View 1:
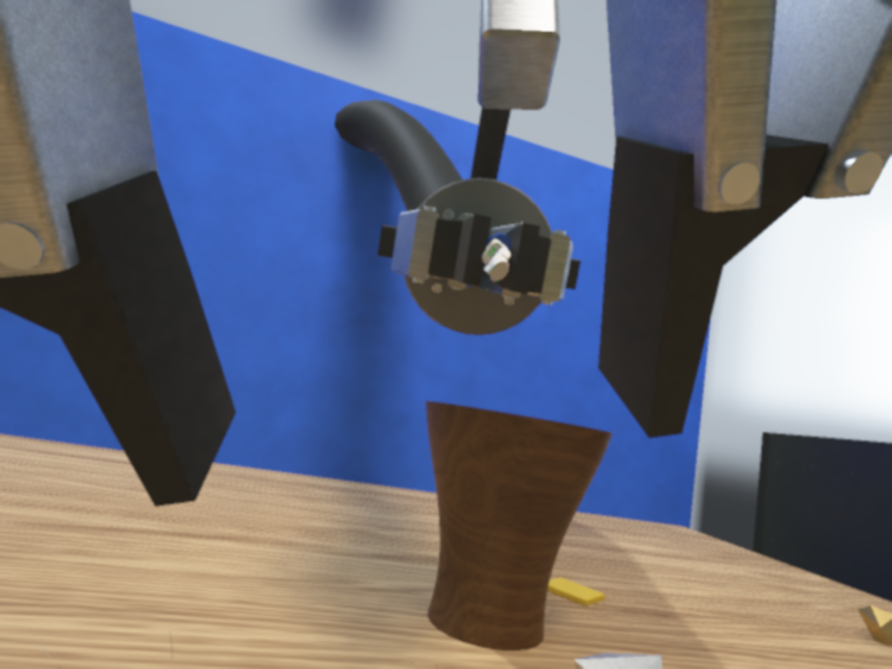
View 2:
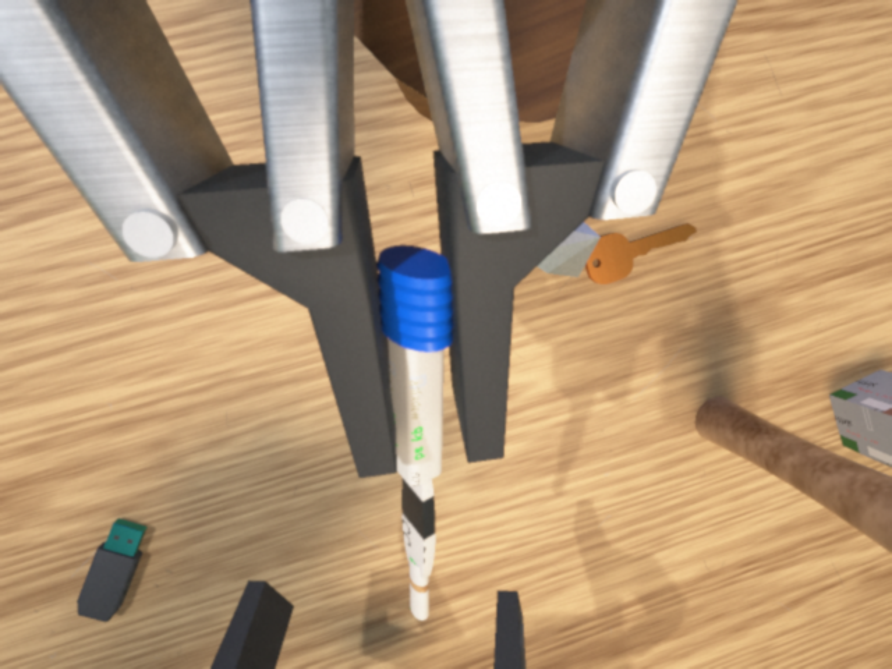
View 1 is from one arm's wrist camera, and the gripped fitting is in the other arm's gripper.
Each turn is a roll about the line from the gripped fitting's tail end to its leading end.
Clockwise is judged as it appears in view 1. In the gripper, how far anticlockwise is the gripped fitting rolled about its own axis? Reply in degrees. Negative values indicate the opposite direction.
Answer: -29
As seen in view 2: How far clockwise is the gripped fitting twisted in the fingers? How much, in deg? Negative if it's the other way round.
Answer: -29
